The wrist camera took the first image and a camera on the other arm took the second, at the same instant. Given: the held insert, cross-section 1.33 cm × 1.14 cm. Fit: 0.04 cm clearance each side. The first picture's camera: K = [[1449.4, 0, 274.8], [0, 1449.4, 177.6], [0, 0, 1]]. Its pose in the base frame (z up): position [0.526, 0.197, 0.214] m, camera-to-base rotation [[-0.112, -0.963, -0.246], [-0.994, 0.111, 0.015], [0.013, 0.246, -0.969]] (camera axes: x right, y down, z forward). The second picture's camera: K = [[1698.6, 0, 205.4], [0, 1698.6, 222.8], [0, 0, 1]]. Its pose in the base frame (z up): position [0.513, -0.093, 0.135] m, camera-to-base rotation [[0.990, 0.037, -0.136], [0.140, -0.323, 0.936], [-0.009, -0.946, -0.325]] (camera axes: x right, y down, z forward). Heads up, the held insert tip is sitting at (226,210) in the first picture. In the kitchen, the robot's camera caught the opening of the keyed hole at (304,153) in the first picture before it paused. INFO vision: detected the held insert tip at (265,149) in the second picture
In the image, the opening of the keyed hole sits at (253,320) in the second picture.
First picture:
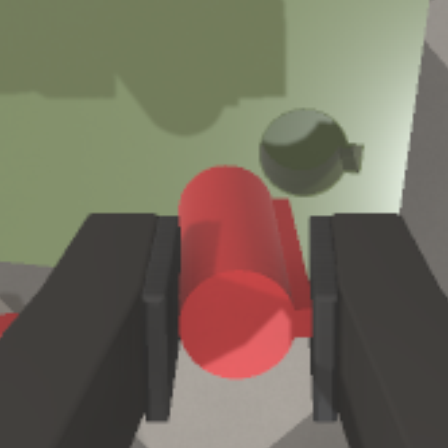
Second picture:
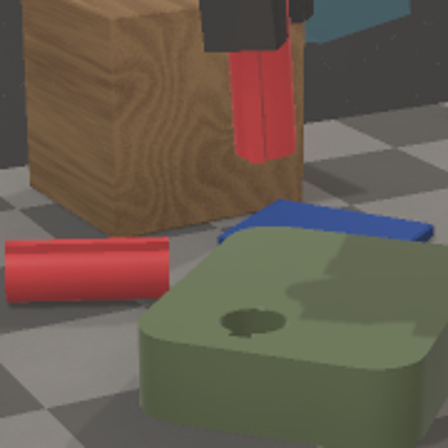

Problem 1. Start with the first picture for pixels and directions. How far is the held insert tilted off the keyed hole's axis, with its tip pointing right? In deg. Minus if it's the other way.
-3

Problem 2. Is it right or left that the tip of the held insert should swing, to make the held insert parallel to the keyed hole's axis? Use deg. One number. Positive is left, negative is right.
-3
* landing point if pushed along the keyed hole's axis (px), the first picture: (230,153)
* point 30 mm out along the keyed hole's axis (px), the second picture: (253,165)
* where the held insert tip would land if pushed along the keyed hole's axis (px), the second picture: (265,300)
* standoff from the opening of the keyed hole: 29.9 mm
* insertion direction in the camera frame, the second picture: [0.01, 0.95, 0.33]
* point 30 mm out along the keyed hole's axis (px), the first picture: (312,210)

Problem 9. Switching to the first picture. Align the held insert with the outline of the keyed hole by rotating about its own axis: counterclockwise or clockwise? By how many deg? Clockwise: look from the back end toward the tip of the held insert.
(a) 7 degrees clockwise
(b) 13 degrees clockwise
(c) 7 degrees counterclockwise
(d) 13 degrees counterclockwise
a

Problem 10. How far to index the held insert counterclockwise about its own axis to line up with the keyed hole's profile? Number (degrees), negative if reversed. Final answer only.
-7

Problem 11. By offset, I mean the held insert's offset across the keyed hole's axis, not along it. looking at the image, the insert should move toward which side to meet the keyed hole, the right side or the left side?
the right side

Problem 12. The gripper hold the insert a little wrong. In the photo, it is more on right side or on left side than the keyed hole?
Left side

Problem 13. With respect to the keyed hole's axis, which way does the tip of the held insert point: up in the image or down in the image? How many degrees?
up, 3 degrees

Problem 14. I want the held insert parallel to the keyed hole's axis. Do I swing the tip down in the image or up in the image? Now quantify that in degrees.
down, 3 degrees
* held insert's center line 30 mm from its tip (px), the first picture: (235,305)
